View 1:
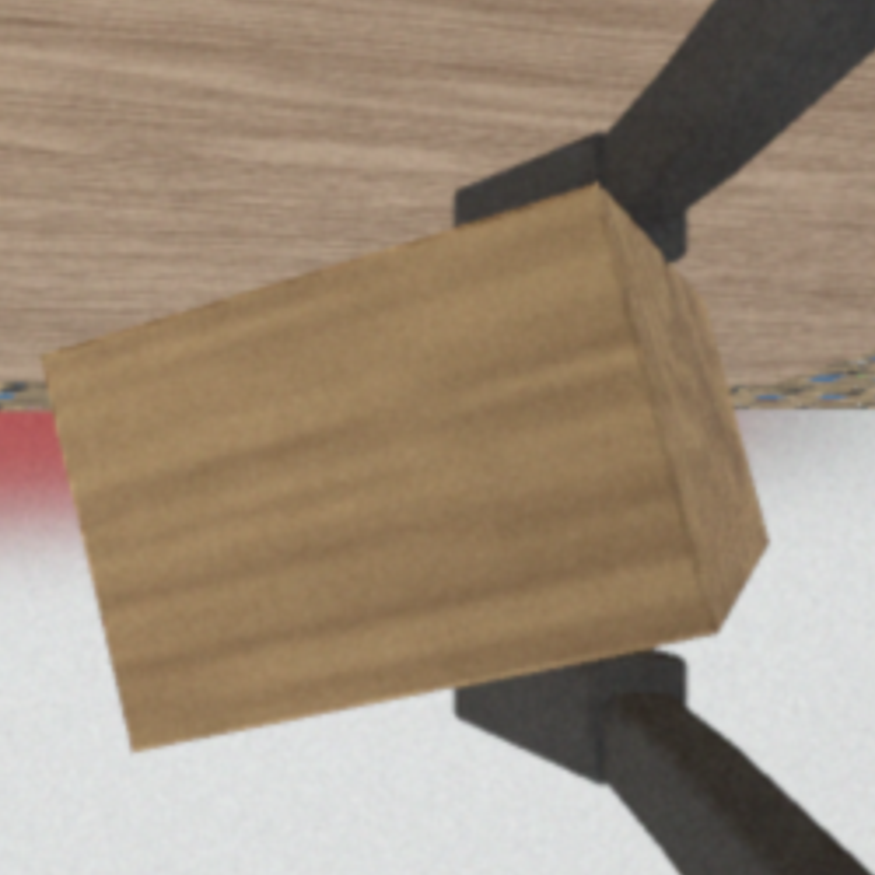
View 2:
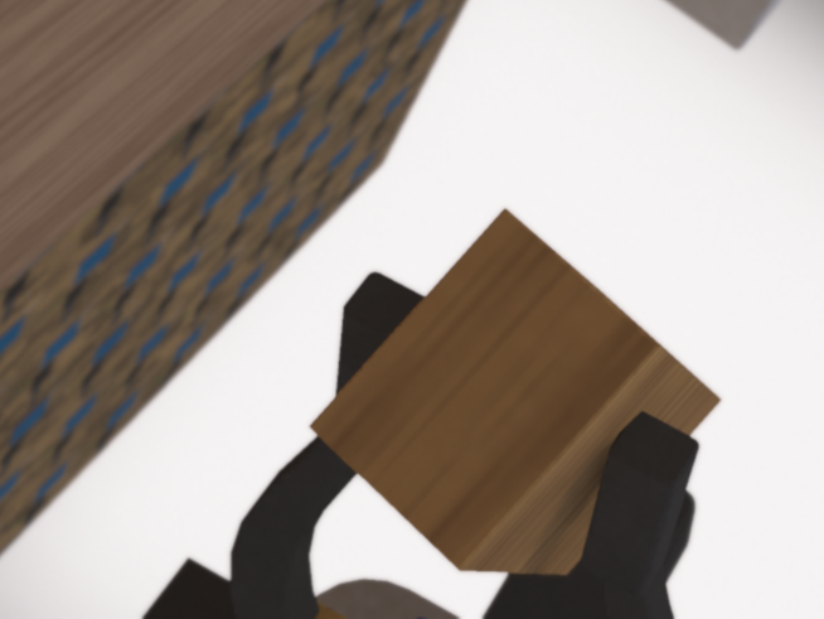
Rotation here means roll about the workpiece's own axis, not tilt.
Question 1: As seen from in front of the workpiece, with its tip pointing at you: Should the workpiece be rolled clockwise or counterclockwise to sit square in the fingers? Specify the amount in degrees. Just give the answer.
Counterclockwise, 14°
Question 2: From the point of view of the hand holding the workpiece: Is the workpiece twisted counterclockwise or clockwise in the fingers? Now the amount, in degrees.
Counterclockwise, 14°
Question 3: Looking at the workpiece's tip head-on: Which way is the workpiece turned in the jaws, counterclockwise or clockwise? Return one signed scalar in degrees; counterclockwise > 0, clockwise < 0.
-14
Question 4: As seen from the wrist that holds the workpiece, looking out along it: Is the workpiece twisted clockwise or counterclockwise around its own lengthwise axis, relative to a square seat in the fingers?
Counterclockwise
